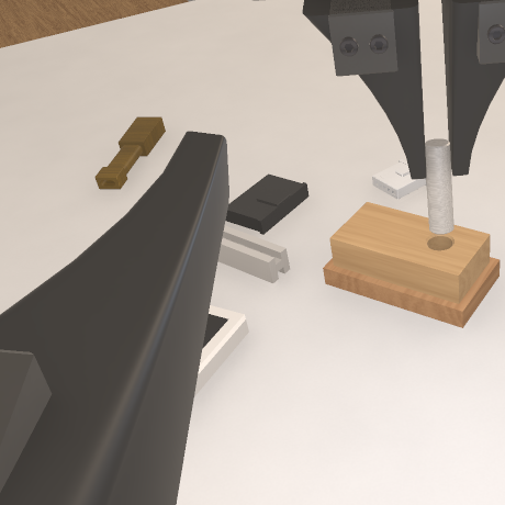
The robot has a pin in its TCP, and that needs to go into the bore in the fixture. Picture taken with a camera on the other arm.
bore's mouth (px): (439, 241)
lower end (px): (441, 229)
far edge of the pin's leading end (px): (441, 224)
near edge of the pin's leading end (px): (441, 234)
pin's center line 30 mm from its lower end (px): (437, 148)
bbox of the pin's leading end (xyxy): [430, 224, 452, 234]
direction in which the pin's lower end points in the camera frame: [0.07, 0.86, 0.50]
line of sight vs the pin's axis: 64.4 degrees
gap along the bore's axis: 12 mm
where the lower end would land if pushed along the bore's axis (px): (442, 256)
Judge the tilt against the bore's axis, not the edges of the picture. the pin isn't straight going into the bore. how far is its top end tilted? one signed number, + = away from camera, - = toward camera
+9.6°
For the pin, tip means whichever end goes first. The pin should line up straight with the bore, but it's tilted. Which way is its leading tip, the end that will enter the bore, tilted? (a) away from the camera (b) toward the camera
b
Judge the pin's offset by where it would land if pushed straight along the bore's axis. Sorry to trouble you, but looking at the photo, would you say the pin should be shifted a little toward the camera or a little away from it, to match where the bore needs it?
away
